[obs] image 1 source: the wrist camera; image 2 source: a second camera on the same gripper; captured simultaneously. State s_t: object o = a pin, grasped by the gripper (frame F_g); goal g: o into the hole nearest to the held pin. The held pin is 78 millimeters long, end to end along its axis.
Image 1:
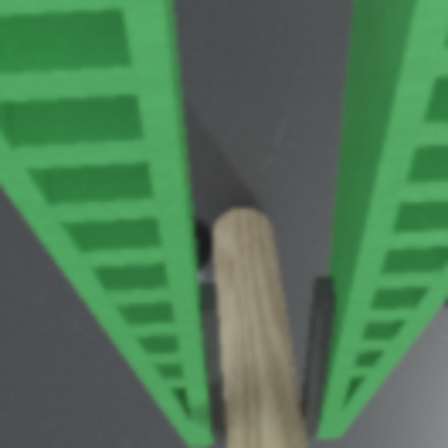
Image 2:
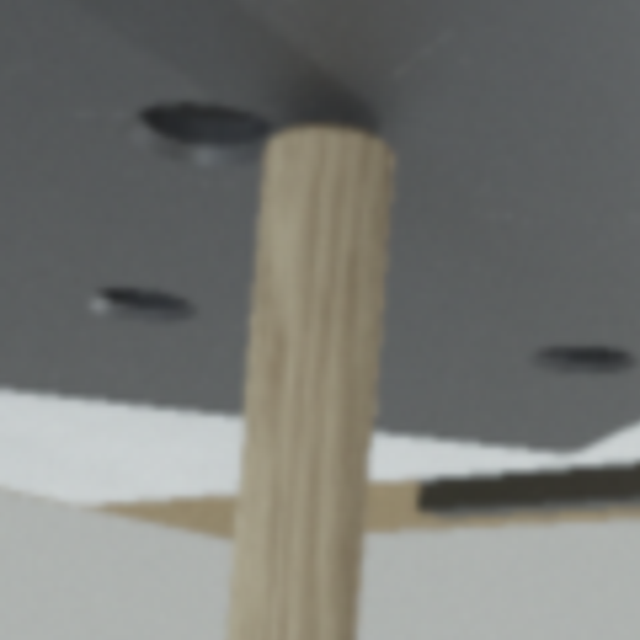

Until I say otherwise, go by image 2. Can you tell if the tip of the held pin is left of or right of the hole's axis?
right

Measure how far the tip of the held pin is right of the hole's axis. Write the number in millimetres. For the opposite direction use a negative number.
11

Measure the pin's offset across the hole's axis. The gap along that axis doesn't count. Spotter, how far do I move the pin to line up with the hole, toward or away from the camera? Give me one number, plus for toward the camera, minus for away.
-4 mm

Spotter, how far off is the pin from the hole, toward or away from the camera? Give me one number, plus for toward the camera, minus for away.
+4 mm
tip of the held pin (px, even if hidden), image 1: (242, 234)
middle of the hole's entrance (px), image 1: (183, 250)
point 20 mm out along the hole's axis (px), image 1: (185, 303)
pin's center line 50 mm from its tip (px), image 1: (259, 383)
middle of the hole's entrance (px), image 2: (204, 135)
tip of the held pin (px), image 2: (330, 144)
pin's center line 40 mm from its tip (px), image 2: (295, 591)
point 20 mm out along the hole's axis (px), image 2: (186, 351)
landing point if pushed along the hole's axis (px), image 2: (331, 130)
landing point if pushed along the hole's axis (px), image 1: (242, 231)
